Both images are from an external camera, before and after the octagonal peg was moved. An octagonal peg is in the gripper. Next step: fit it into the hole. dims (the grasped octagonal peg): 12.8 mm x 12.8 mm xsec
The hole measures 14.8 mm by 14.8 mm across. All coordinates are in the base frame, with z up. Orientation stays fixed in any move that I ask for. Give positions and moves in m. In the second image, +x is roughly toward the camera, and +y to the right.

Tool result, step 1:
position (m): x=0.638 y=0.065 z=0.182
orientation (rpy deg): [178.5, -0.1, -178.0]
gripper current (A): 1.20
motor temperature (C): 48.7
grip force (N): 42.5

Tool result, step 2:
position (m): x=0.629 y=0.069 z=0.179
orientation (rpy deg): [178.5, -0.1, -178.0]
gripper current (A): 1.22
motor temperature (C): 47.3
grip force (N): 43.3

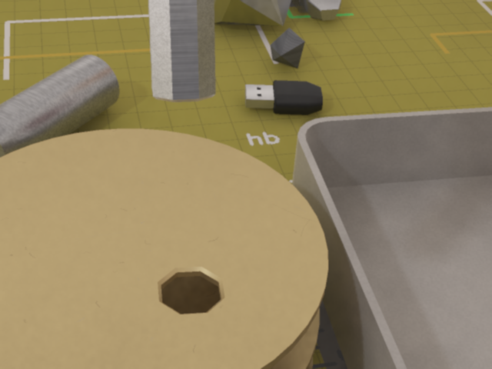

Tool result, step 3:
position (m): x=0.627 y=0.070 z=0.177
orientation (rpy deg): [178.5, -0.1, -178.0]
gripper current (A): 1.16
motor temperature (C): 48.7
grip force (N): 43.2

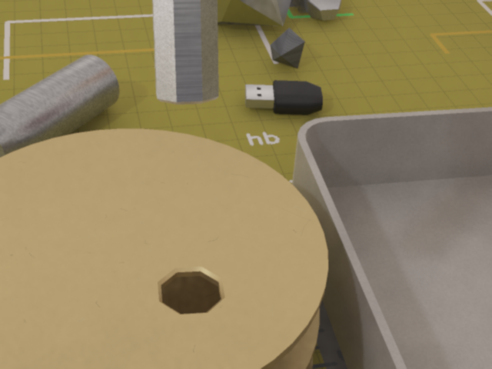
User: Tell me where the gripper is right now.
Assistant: x=0.627 y=0.070 z=0.177
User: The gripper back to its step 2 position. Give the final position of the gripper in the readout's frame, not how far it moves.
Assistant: x=0.629 y=0.069 z=0.179
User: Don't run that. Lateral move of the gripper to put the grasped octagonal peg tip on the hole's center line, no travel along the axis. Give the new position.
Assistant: x=0.627 y=0.072 z=0.177
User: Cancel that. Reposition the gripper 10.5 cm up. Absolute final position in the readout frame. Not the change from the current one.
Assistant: x=0.627 y=0.070 z=0.282
